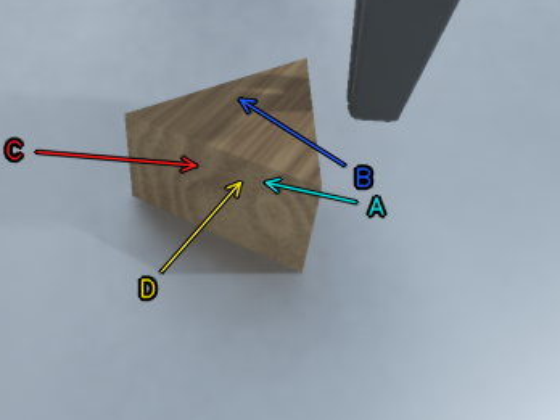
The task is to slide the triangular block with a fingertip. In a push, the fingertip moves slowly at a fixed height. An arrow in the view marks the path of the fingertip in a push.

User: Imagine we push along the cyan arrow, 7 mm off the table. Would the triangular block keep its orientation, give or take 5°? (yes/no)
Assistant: yes

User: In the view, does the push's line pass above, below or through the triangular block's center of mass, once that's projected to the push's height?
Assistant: Through it

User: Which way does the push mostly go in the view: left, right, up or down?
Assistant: left
